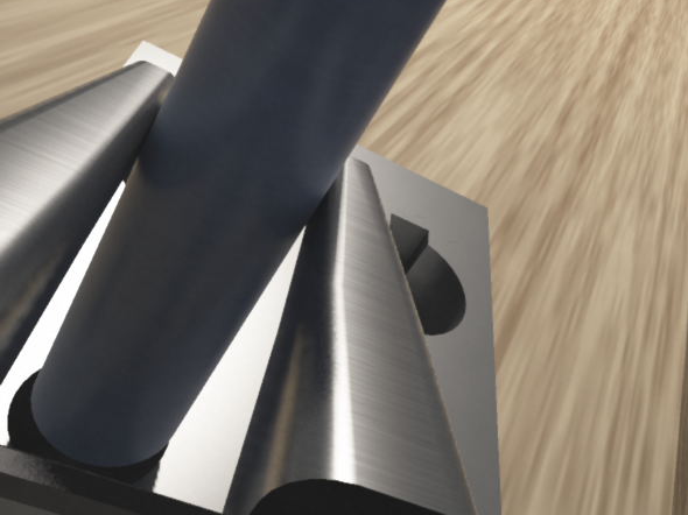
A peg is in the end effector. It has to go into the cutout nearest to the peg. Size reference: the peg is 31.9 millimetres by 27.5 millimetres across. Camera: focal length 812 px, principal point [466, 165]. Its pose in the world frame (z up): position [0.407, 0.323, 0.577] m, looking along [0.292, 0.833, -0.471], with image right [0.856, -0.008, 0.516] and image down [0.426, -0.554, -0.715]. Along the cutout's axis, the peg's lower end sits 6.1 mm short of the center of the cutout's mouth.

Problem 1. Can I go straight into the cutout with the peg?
Yes. It's lined up and straight, so guide it straight in.

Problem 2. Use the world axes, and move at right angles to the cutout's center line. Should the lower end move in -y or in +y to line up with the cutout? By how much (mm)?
0 mm

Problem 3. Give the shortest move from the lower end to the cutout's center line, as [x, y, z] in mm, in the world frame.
[-1.0, 0.3, 0.0]

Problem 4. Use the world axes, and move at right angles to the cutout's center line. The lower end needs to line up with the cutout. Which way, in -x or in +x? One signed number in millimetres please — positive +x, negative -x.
-1

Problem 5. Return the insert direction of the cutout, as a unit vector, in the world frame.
[0.00, 0.00, -1.00]

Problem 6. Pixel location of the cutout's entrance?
[93, 419]

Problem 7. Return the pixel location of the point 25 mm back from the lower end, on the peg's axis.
[151, 323]

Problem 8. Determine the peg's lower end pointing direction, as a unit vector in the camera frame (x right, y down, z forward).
[-0.52, 0.71, 0.47]

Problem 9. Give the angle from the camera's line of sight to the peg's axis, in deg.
37°

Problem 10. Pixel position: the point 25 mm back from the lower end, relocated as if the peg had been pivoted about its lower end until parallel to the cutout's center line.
[151, 323]

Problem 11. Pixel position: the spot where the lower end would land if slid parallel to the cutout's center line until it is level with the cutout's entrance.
[98, 422]
